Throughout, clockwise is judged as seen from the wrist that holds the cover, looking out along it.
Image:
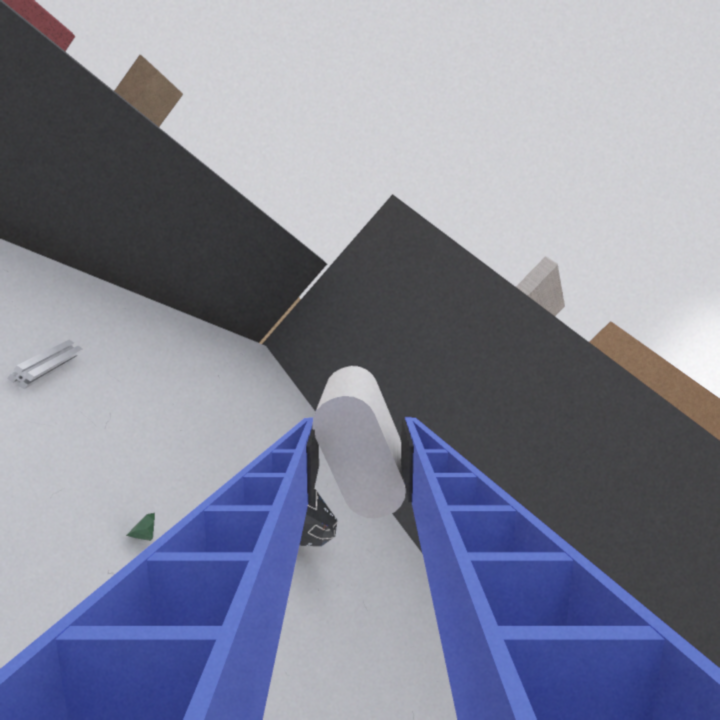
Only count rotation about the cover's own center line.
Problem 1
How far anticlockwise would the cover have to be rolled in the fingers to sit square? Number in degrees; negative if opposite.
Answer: -22
